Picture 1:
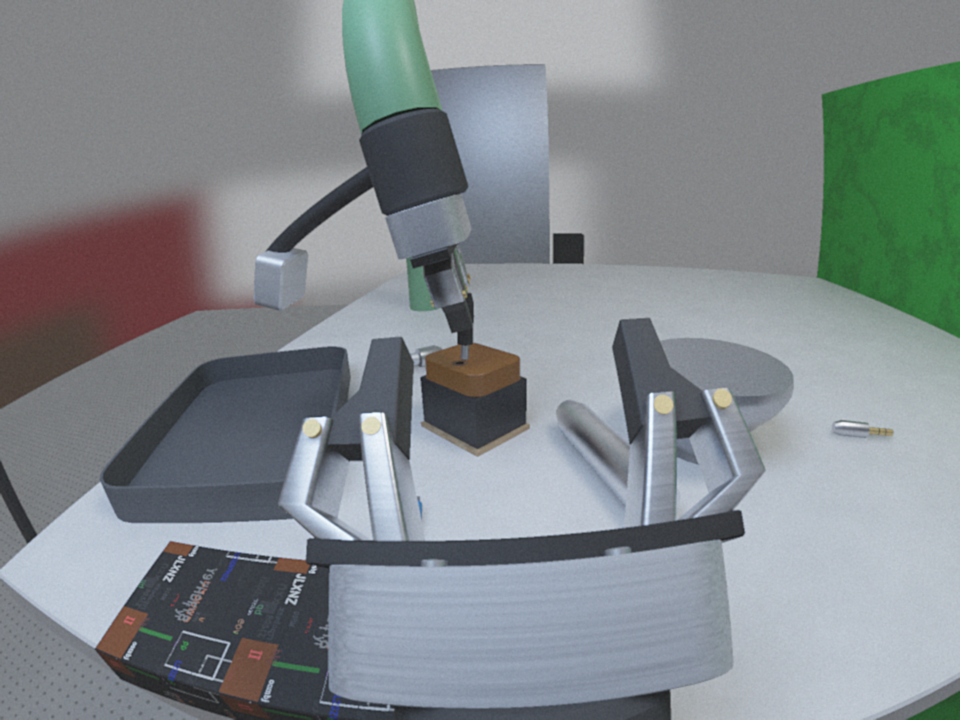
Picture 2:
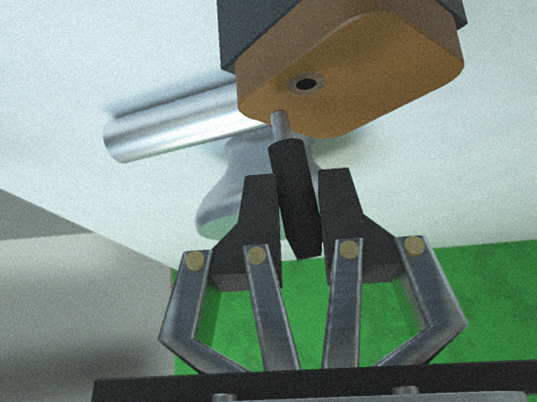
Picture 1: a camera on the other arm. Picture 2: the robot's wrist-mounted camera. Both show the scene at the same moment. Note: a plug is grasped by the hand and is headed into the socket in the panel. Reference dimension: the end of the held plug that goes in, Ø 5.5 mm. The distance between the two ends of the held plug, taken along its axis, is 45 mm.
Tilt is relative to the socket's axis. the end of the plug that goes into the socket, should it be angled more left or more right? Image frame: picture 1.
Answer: right
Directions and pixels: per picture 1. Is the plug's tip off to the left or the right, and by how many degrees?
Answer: The left, 4°
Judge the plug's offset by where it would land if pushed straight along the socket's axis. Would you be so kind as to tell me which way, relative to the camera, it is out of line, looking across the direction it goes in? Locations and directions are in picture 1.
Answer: Toward the camera
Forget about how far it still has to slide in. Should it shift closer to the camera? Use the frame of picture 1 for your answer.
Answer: No
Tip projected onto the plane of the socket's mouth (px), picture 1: [465, 367]
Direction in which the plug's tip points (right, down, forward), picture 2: [-0.19, -0.96, 0.22]
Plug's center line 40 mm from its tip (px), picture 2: [305, 240]
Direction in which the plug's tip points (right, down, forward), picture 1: [-0.03, 0.97, 0.25]
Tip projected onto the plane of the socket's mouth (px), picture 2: [276, 95]
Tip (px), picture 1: [464, 359]
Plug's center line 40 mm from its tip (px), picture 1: [466, 300]
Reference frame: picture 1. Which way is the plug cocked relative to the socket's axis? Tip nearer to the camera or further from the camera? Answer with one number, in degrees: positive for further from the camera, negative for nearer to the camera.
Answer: -5
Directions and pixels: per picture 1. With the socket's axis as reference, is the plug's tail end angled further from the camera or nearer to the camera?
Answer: Further
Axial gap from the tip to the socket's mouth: 6 mm
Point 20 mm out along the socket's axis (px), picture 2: [313, 146]
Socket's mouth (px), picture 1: [459, 363]
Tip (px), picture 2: [278, 112]
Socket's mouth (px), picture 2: [306, 84]
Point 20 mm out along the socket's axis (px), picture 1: [458, 335]
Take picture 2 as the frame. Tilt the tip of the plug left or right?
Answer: Right
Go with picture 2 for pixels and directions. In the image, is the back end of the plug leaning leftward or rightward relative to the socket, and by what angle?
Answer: Rightward, 6°
